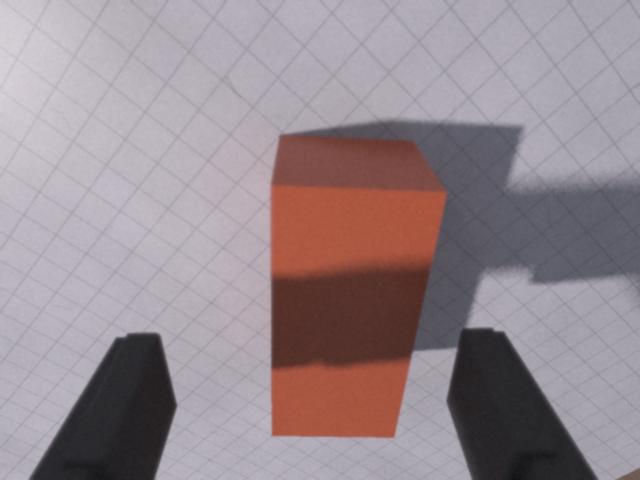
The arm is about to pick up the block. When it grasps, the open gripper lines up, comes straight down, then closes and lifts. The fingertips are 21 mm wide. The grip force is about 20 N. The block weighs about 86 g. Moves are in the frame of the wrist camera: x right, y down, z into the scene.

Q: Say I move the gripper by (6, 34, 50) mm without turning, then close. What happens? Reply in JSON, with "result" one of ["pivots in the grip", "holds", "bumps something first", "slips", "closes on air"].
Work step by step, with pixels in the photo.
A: Open fingertips: (236, 428) and (426, 424)
Their height above the table: 17 mm
Way in: clear.
Between the pads: nothing. They close 6 mm to the side of it.
Answer: {"result": "closes on air"}

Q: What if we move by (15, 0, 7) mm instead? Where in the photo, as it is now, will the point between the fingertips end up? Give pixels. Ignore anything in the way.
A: (375, 361)

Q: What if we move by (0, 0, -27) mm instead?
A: (309, 415)
